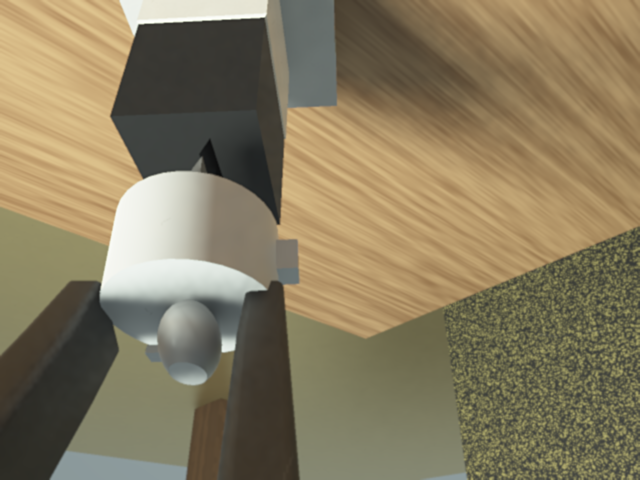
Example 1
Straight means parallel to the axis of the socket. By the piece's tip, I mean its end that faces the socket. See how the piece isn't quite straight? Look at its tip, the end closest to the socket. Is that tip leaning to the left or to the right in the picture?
Left

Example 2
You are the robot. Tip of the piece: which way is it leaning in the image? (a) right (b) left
b

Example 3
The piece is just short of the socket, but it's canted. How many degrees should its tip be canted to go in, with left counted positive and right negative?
-2.7°

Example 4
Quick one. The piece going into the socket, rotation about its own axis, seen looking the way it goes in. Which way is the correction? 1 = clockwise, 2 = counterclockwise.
2

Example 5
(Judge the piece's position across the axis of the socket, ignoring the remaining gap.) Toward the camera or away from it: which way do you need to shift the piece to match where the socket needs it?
Away

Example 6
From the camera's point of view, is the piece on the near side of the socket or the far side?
The near side.

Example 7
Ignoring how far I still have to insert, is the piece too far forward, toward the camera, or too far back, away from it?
It's too far forward.

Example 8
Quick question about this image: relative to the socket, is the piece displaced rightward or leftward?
It's displaced leftward.

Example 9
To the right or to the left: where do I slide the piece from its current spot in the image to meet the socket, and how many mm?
To the right, 2.2 mm
